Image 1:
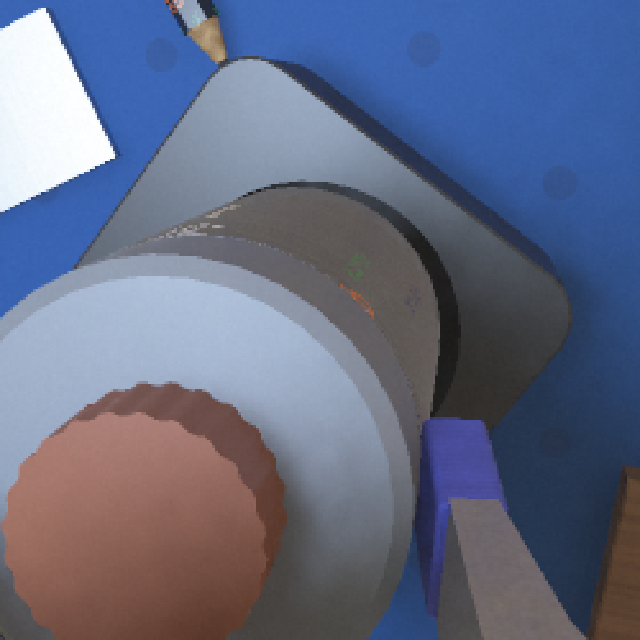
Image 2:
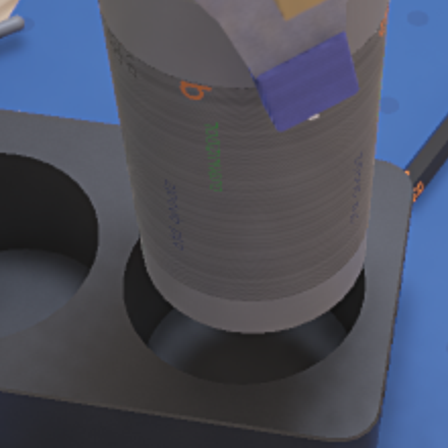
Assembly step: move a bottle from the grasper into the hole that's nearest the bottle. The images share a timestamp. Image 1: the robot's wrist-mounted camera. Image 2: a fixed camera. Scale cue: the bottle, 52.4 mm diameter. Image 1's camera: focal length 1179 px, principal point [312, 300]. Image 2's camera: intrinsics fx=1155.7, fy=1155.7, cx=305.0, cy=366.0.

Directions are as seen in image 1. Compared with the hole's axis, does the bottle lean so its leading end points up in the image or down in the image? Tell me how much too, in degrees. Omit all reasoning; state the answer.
0°

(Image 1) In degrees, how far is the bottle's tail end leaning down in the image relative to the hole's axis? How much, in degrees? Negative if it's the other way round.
0

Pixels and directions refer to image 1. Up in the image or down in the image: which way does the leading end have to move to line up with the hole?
Down

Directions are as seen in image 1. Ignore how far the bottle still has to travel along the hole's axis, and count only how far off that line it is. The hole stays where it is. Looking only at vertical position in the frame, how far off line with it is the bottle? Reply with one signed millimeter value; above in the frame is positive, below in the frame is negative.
+3.2 mm
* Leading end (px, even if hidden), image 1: [298, 328]
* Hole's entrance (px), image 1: [308, 332]
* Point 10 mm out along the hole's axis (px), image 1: [300, 342]
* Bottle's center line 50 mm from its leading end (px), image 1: [247, 394]
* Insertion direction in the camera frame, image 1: [0.14, -0.17, 0.98]
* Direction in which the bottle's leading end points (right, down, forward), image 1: [0.14, -0.17, 0.98]
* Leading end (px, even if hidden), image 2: [254, 244]
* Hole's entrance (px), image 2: [244, 280]
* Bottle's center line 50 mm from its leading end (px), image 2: [248, 90]
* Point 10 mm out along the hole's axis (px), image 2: [243, 255]
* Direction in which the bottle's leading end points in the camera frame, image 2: [-0.01, 0.52, 0.85]
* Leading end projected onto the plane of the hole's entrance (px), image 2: [256, 275]
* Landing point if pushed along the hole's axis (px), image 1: [307, 316]
